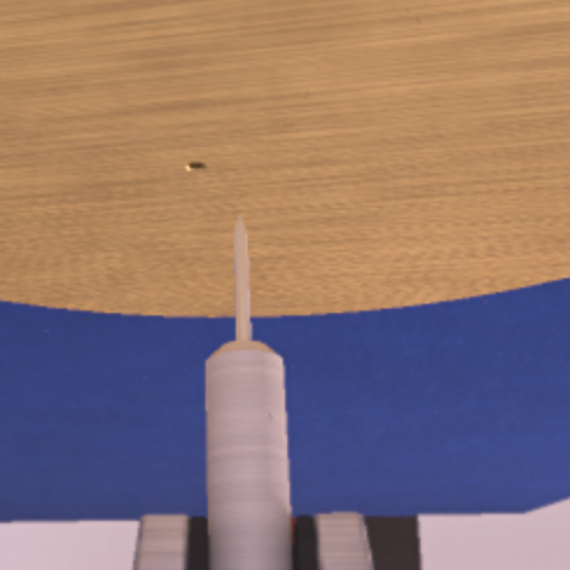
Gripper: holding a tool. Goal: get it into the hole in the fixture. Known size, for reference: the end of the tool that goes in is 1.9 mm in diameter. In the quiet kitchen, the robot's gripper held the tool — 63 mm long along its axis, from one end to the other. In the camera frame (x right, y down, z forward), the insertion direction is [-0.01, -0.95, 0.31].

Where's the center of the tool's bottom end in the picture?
[239, 215]

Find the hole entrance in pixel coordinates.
[196, 166]

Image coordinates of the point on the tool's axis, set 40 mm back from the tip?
[249, 513]

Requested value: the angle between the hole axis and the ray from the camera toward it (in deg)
66°

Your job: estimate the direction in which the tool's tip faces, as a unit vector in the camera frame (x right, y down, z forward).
[-0.02, -0.91, 0.41]

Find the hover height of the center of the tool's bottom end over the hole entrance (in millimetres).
6.7 mm

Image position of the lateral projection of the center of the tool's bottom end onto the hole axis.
[196, 211]

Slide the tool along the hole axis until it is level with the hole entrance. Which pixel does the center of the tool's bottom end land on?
[238, 170]

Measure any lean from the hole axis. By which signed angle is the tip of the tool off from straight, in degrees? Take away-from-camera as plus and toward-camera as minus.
+7°

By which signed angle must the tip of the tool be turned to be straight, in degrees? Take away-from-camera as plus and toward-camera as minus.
-7°
